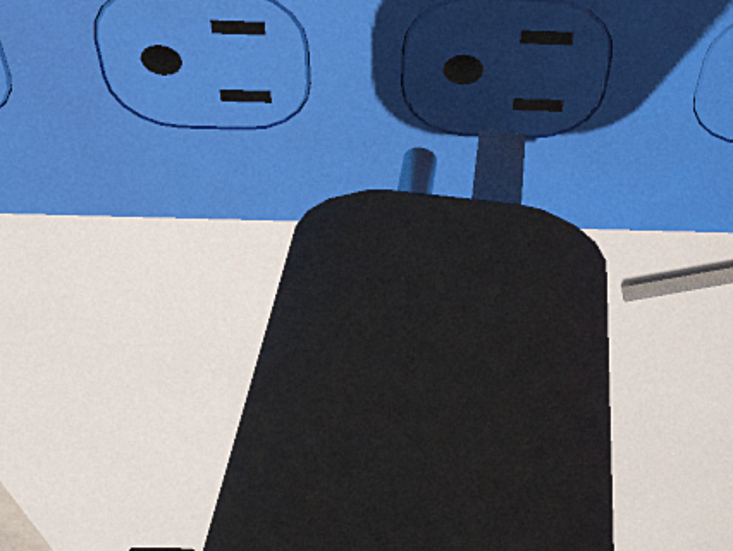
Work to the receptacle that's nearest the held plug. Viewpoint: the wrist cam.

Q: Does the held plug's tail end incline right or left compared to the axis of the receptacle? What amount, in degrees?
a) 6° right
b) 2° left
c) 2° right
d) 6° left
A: d
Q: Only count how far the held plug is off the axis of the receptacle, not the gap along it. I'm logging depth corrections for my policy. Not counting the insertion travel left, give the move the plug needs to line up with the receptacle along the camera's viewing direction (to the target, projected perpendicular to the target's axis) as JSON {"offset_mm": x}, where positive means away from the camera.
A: {"offset_mm": -10.5}
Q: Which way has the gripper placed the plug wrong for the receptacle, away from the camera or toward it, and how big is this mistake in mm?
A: Away from the camera, 10.5 mm.
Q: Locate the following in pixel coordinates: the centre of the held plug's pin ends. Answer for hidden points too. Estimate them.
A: (462, 160)
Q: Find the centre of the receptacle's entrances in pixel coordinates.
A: (505, 71)
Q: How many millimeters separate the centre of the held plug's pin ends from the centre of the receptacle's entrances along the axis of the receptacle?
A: 6.6 mm
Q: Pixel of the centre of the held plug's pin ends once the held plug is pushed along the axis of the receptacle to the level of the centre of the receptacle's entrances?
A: (462, 126)
